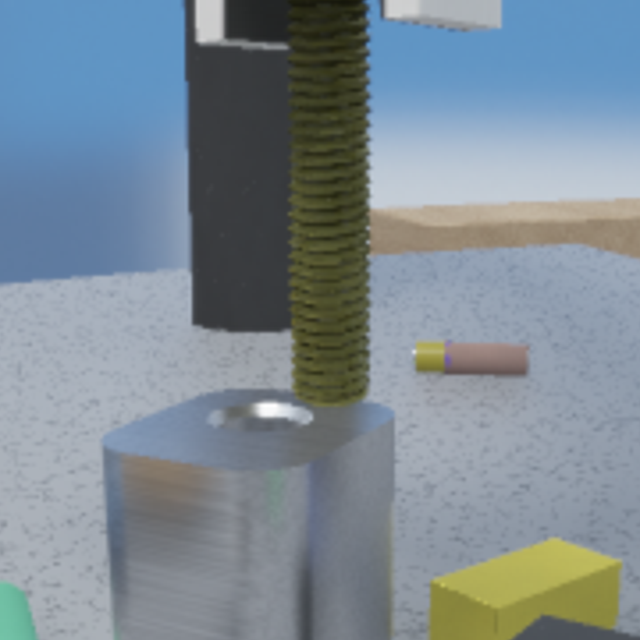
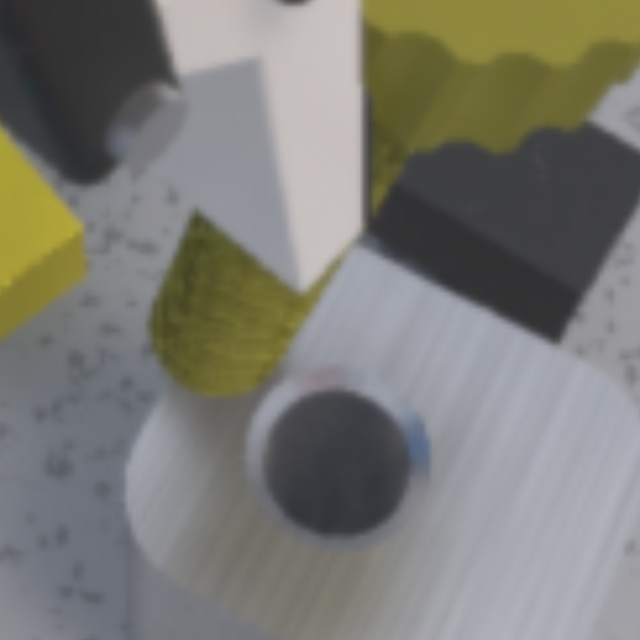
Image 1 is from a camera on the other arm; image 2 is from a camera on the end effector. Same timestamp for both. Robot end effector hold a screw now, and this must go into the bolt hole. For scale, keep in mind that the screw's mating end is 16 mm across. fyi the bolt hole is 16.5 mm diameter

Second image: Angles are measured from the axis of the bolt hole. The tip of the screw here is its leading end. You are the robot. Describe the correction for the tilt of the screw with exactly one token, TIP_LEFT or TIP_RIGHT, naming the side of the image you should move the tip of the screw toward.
TIP_RIGHT

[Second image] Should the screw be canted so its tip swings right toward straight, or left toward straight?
Right

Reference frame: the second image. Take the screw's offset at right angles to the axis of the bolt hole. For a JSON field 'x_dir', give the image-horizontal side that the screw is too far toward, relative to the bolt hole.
left

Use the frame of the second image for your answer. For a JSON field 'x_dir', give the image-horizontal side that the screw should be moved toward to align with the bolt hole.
right

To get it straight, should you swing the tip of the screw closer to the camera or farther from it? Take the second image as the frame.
farther

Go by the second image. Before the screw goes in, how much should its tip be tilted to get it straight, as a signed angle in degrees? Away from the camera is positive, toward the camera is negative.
+2°

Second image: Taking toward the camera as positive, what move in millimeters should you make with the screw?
10.9 mm
